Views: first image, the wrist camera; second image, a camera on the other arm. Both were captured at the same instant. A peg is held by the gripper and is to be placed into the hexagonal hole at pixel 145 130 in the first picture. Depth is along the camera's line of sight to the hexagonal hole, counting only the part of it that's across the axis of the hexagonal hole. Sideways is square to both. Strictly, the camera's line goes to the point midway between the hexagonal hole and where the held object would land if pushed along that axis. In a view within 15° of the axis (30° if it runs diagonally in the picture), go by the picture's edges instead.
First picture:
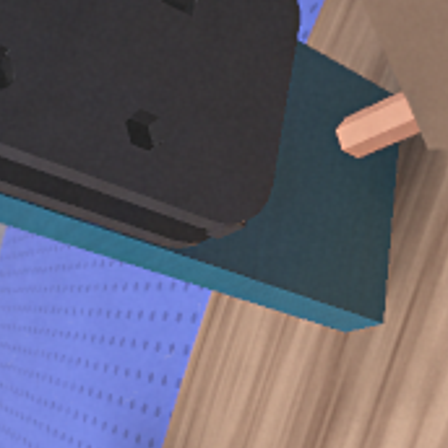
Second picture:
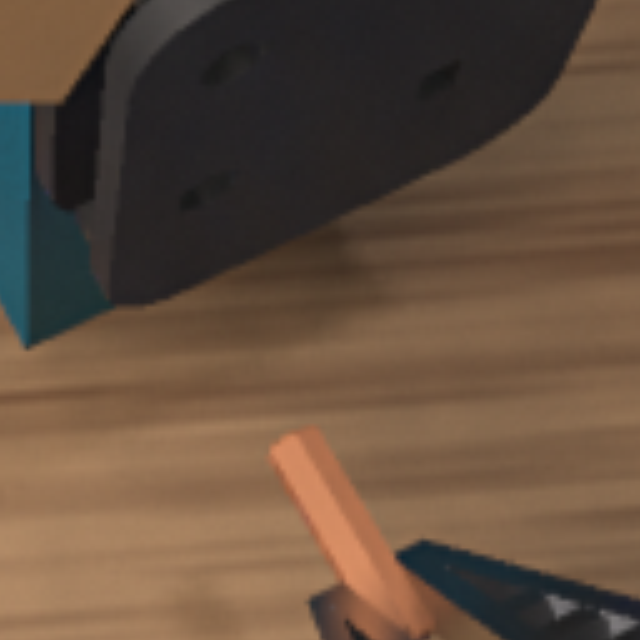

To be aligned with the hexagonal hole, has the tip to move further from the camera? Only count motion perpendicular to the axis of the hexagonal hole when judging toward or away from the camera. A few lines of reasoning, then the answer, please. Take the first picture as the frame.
The first picture: tip at [350, 138], hexagonal hole at [145, 130]
The second picture: tip at [289, 438], hexagonal hole at [207, 191]
Let g be the gap along the axis, d the offset away from the first picture's camera, and s the offset downward in the first picture
s ≈ 20.1 mm
In the first picture it looks 27.7 mm out along the axis: 0.57 g + 0.81 d - 0.1 s = 27.7
In the second picture it looks 31.2 mm out along the axis: 0.94 g + 0.29 d + 0.17 s = 31.2
Solving: g = 23.3 mm, d = 20.3 mm
So: No

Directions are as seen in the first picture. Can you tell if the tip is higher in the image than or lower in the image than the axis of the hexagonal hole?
Lower

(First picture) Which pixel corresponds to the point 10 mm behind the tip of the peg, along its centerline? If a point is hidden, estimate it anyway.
[390, 120]

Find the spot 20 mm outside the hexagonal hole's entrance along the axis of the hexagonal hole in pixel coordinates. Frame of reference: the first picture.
[204, 87]

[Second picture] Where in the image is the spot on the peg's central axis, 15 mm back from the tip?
[351, 543]

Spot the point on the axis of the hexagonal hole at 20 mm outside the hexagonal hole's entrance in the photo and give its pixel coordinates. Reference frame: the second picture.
[294, 336]

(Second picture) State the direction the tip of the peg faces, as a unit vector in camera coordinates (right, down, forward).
[-0.46, -0.84, 0.27]

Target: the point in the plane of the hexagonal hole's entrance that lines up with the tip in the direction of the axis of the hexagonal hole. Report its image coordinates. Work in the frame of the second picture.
[198, 283]

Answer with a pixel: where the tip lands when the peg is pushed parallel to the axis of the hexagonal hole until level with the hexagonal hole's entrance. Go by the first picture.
[271, 176]
